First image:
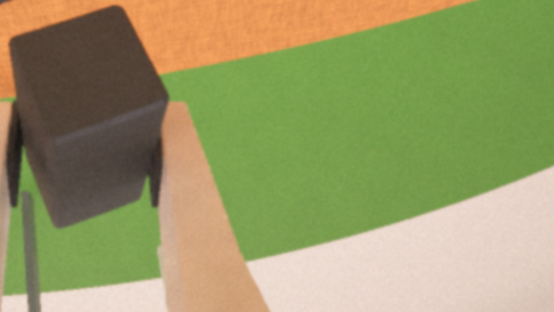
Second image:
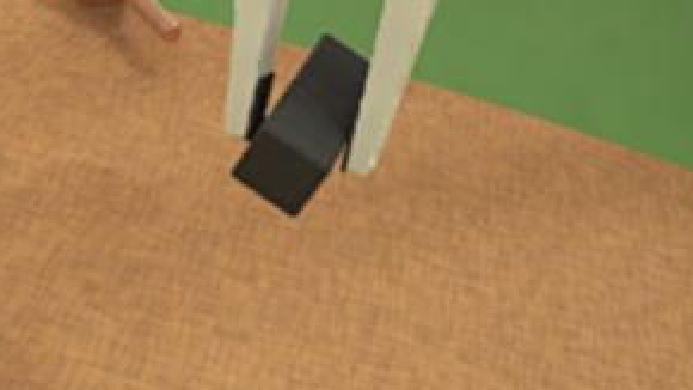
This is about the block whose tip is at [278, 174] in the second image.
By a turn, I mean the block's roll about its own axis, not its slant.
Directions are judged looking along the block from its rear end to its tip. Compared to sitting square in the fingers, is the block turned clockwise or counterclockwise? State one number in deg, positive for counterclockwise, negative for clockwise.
+22

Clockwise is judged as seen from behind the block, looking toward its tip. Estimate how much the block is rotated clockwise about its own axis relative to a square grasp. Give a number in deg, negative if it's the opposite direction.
-22

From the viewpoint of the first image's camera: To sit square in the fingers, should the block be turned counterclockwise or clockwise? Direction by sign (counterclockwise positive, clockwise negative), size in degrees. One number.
-22

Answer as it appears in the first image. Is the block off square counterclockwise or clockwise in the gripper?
counterclockwise
